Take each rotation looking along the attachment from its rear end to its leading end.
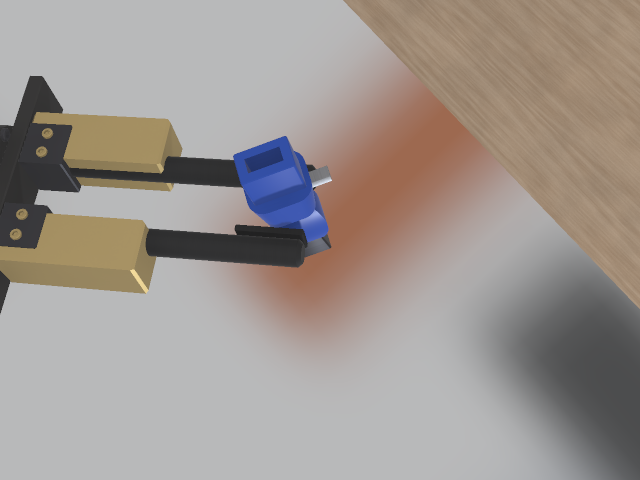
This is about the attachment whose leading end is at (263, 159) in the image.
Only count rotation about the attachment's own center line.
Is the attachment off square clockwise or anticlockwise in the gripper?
clockwise
